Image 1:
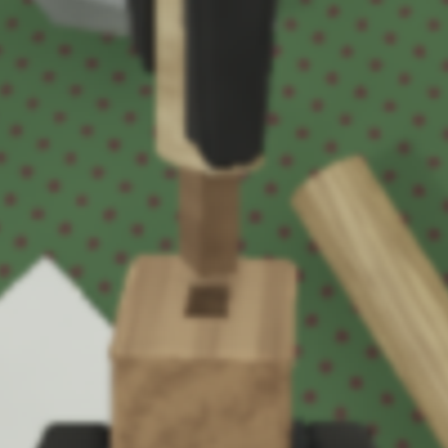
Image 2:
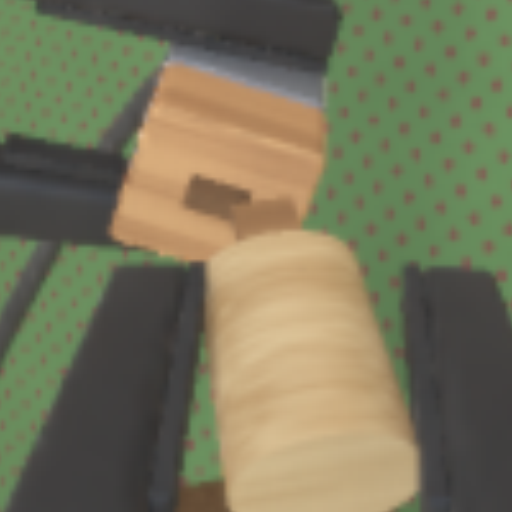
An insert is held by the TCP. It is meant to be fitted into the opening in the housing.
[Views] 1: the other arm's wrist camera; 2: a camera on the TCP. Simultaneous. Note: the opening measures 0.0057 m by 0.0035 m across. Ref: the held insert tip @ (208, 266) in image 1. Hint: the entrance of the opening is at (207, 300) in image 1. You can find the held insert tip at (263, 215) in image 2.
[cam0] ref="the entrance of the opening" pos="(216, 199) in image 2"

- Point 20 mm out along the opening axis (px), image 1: (208, 64)
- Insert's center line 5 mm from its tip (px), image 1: (208, 208)
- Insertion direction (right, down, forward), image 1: [-0.02, 0.91, 0.41]
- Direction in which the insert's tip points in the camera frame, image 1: [-0.02, 0.97, 0.25]
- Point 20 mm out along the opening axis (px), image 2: (198, 318)
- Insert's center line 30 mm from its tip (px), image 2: (314, 430)
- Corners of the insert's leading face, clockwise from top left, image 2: (231, 203), (292, 195), (294, 227), (234, 235)
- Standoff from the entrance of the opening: 0.9 mm
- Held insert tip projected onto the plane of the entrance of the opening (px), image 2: (263, 210)
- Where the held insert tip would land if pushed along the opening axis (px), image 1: (208, 275)
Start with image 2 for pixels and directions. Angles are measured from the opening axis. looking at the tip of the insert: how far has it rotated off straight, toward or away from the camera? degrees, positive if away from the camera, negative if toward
-2°
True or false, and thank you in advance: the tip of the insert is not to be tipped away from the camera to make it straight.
False
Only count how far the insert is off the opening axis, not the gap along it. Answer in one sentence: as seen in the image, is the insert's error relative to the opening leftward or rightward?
Its error is rightward.
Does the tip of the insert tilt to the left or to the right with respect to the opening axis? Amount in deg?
Left, 9°
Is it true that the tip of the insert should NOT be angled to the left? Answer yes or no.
yes
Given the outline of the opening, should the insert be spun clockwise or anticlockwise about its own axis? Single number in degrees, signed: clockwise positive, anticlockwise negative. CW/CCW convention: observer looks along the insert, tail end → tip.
+23
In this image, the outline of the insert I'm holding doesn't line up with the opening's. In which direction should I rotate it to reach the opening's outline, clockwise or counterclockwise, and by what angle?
Clockwise, 23°.
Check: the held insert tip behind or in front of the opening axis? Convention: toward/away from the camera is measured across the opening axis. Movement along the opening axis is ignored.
Behind
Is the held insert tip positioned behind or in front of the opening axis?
Behind
